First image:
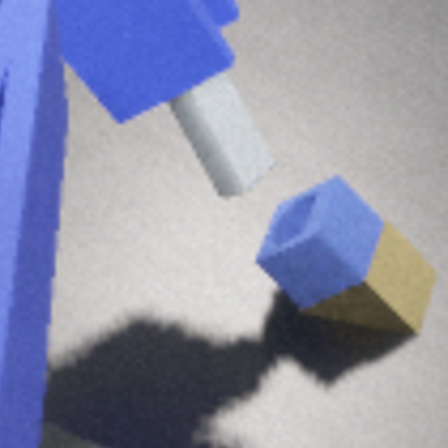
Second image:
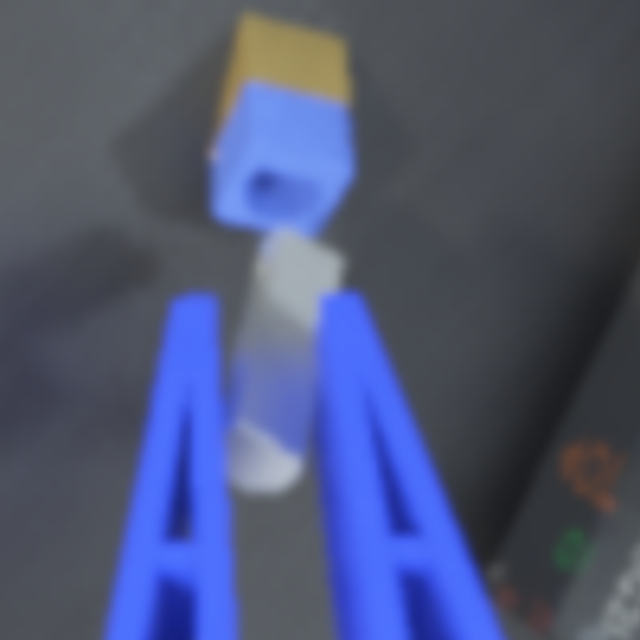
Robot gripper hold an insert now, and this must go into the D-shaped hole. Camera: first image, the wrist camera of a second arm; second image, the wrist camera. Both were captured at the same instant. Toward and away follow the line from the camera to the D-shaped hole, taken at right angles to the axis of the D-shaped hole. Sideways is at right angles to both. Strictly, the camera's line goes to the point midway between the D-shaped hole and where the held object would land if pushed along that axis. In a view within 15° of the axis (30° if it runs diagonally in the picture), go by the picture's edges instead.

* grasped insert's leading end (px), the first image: [248, 181]
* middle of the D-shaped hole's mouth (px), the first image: [296, 218]
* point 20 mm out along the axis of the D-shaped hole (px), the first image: [184, 105]
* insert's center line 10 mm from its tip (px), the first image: [208, 108]
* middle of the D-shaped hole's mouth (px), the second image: [283, 192]
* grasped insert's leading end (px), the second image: [301, 256]
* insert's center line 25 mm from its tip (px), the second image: [263, 427]
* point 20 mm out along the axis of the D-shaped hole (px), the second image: [294, 350]
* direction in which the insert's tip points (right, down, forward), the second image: [0.18, -0.63, 0.76]
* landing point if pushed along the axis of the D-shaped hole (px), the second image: [297, 195]
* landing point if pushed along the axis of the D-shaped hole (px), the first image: [293, 226]
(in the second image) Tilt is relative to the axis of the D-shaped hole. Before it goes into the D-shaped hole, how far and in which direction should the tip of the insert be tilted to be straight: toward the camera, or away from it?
13° toward the camera
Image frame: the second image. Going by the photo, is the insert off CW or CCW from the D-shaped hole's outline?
It's off 10° CW.
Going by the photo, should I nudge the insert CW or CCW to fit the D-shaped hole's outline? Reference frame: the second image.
Nudge it 10° CCW.
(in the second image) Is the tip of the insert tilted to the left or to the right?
The tip is tilted to the right.
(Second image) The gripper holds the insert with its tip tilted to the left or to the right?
The tip is tilted to the right.
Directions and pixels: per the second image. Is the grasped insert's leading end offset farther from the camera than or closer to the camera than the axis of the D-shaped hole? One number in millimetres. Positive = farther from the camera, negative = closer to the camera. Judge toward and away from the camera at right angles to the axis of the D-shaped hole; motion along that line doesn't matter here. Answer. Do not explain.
0.6
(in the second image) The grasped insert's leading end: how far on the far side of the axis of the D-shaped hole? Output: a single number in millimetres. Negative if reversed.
0.6
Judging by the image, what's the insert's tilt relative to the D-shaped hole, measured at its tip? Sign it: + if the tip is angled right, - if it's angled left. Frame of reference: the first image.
-16°
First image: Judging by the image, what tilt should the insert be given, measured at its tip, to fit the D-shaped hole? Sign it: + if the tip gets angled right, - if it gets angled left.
16°
